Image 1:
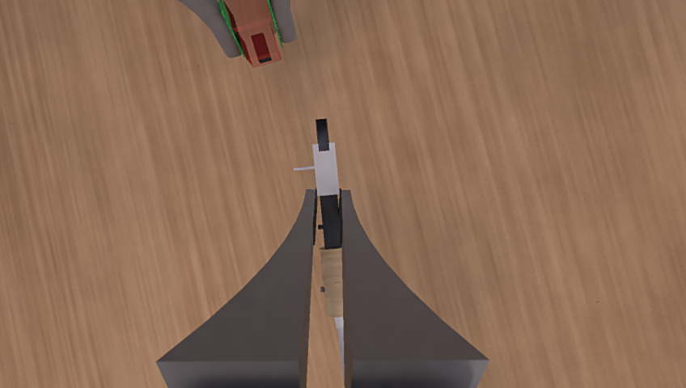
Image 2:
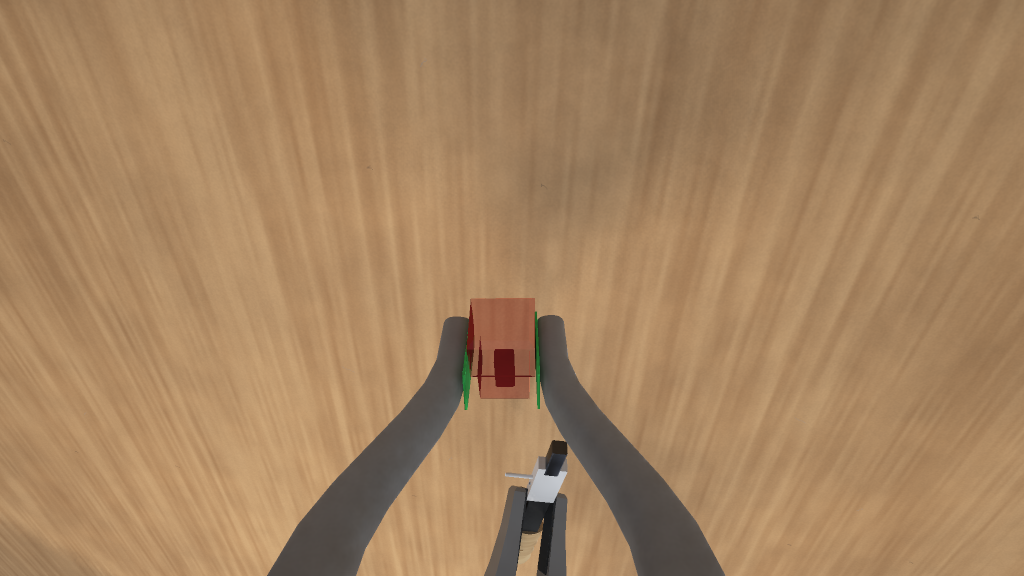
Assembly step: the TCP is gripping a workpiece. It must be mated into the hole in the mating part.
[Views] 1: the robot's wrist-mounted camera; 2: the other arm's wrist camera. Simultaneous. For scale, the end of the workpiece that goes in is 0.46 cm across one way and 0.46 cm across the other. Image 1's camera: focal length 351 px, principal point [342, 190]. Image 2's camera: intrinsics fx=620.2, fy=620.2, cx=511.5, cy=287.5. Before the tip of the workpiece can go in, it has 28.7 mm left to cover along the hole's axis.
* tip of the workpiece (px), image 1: [321, 119]
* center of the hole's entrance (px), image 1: [265, 60]
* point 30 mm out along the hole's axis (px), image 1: [287, 133]
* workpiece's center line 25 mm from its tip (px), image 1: [327, 182]
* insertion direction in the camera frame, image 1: [-0.28, -0.95, -0.11]
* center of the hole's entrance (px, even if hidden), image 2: [505, 379]
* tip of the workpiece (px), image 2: [559, 447]
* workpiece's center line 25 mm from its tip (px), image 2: [542, 488]
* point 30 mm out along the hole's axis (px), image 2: [509, 437]
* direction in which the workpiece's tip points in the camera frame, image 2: [0.16, -0.69, -0.70]
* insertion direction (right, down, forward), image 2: [-0.03, -0.68, -0.73]
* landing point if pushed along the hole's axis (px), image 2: [562, 391]
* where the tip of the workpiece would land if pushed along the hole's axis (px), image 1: [299, 47]

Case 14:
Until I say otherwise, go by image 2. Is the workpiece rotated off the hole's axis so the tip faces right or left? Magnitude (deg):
right, 11°

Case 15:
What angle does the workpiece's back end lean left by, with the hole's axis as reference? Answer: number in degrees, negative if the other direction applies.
11

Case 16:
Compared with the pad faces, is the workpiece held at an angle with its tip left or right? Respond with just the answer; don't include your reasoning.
left

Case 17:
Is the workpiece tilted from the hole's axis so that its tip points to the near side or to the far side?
far side

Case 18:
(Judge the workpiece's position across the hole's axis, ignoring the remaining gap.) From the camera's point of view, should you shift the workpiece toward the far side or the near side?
The far side

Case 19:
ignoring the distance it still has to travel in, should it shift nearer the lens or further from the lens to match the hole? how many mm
further from the lens, 3.8 mm

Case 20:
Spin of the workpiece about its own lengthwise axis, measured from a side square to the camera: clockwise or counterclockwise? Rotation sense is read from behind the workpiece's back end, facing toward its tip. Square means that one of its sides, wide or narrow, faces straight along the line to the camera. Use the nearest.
clockwise

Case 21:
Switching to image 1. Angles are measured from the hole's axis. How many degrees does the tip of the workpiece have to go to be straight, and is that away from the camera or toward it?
2°, toward the camera
